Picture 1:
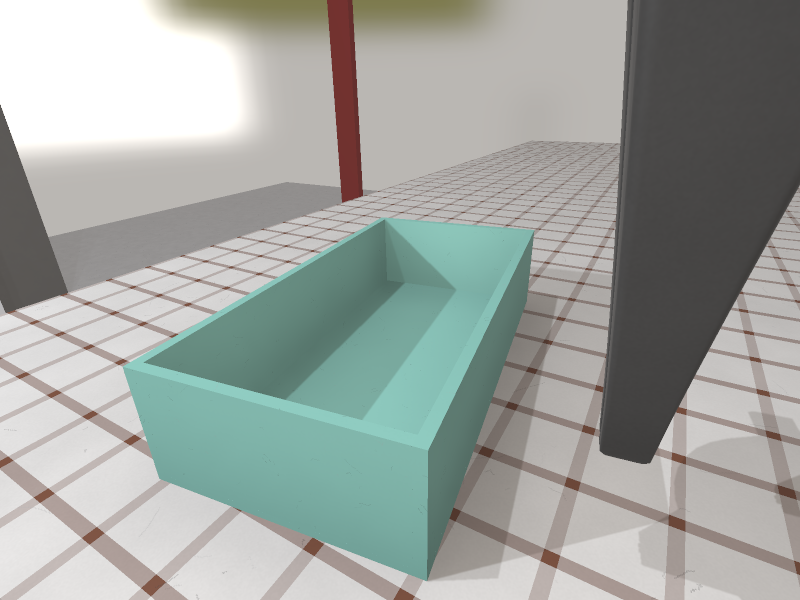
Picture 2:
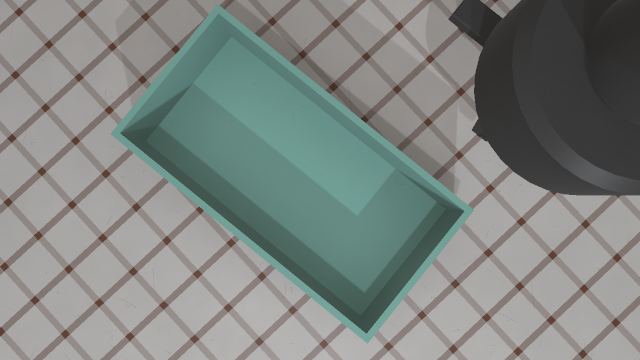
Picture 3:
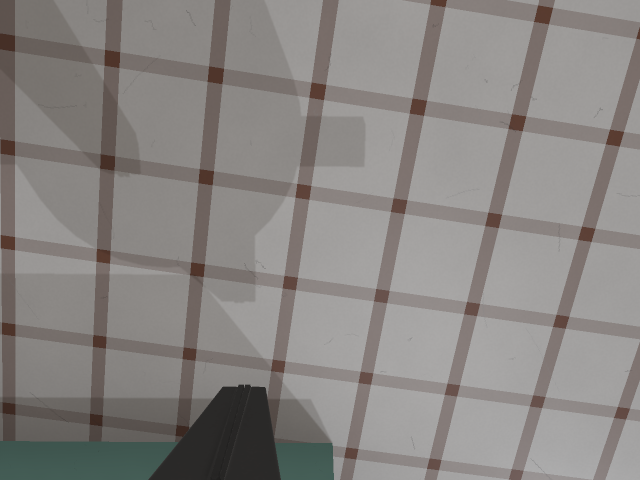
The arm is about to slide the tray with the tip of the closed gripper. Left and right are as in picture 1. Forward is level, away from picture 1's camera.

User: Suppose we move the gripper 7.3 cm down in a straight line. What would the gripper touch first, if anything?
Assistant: The table
